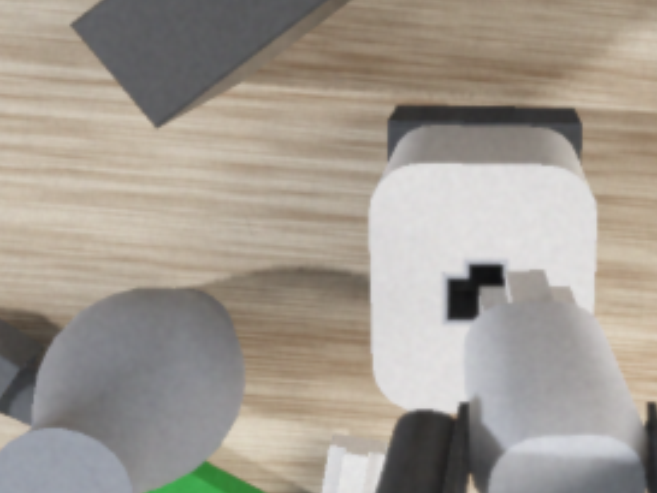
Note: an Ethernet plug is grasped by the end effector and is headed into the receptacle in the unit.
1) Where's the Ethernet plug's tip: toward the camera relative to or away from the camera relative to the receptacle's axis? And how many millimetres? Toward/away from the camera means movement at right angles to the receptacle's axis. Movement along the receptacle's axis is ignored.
Toward, 6 mm
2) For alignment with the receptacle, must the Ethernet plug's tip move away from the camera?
Yes
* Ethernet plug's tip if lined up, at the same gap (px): (485, 357)
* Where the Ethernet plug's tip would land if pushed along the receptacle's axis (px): (519, 258)
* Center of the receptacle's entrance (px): (485, 299)
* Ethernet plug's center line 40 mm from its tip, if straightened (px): (536, 443)
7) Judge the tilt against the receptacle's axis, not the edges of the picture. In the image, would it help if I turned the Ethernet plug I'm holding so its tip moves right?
Yes
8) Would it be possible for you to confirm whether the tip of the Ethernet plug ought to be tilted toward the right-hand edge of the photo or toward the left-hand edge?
It ought to be tilted toward the right-hand edge.
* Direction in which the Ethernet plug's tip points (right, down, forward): [-0.10, -0.29, 0.95]
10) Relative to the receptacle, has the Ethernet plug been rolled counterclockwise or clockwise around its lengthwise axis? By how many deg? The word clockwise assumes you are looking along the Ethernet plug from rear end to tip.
Counterclockwise, 1°
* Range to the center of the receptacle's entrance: 16.9 cm
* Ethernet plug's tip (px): (524, 310)
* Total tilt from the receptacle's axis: 3°
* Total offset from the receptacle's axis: 8 mm
